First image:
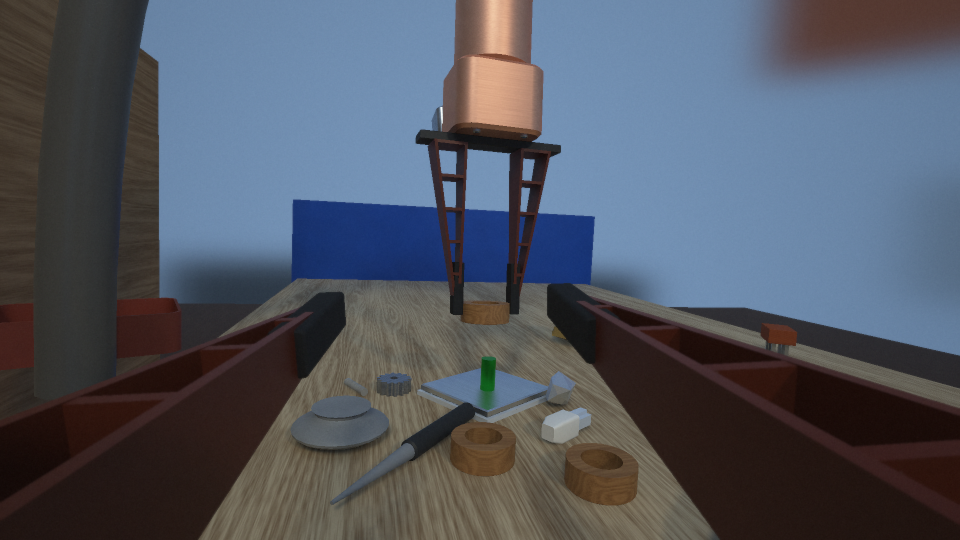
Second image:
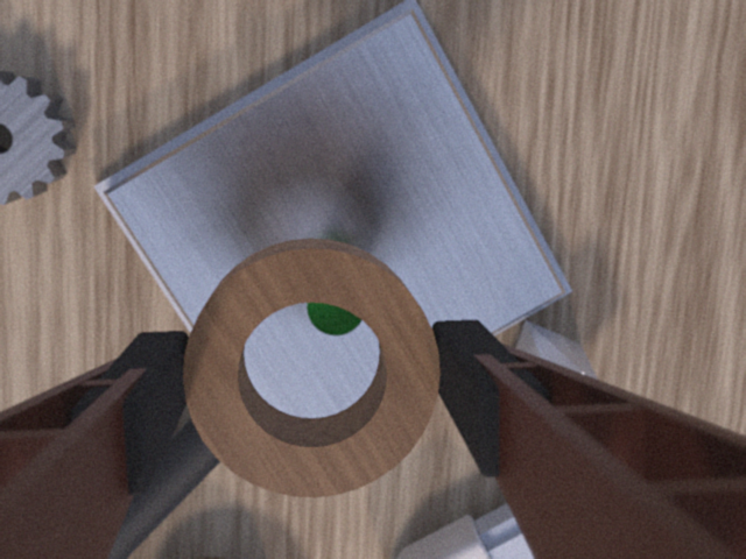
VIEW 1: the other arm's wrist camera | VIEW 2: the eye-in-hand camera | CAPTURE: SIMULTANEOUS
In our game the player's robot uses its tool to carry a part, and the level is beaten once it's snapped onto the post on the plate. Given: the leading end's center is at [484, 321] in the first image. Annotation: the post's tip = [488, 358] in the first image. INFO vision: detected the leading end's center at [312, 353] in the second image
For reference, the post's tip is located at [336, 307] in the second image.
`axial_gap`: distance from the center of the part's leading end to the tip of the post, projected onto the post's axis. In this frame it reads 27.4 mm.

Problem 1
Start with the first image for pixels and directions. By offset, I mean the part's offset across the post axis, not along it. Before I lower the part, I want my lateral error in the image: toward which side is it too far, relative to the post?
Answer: The left.
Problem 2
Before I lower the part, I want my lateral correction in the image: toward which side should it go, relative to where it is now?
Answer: The right.
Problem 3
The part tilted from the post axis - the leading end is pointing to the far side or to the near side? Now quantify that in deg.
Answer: near side, 3 deg
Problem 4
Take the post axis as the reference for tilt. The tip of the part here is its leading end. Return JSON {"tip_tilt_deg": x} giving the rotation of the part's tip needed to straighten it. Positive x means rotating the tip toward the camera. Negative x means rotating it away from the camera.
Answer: {"tip_tilt_deg": -3}
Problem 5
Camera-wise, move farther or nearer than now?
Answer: Farther
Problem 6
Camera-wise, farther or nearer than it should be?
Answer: Nearer
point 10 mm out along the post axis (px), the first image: [489, 344]
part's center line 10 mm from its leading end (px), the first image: [485, 307]
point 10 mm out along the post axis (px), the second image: [338, 321]
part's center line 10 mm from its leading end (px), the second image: [312, 369]
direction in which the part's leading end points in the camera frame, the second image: [-0.08, -0.15, 0.99]
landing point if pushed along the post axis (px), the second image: [311, 308]
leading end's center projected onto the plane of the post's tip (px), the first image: [482, 358]
